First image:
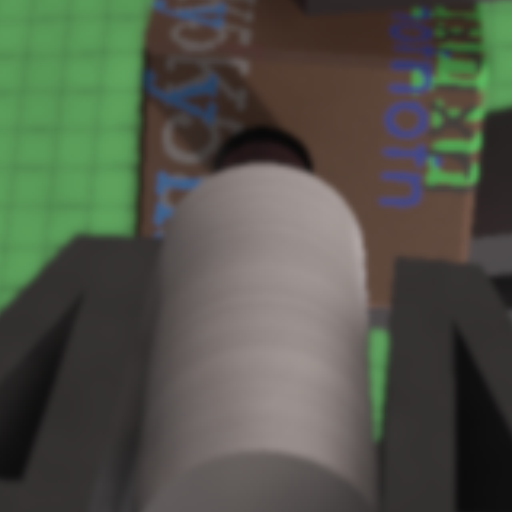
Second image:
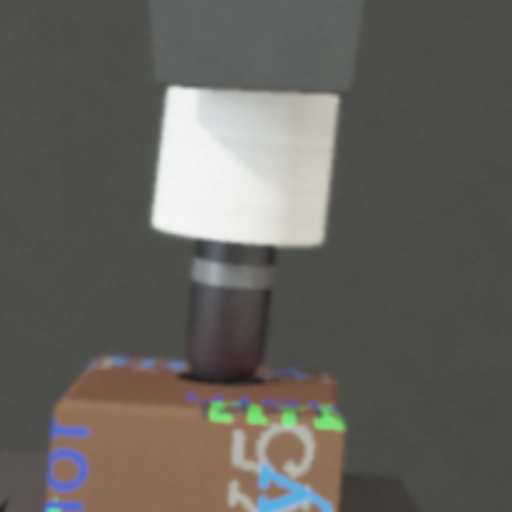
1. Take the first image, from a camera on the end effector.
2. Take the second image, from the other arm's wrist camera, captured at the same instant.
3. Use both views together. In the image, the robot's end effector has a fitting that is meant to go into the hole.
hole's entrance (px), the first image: (263, 170)
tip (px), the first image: (261, 173)
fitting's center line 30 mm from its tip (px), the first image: (258, 463)
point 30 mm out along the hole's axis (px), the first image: (232, 477)
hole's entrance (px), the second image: (221, 378)
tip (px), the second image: (221, 374)
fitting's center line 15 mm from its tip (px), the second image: (245, 164)
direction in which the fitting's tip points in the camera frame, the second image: [-0.11, 0.99, -0.04]
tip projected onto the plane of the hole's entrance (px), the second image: (221, 378)
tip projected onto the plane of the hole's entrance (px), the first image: (262, 171)
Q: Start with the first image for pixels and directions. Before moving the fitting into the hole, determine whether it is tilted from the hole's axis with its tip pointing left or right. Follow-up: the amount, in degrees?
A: left, 2°
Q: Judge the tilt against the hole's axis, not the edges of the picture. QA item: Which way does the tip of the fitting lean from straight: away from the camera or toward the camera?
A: The tip leans 2° away from the camera.
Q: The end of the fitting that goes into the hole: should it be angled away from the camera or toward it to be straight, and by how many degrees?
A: Toward the camera, 2°
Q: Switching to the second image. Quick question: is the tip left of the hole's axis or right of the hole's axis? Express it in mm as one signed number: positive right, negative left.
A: 0.0
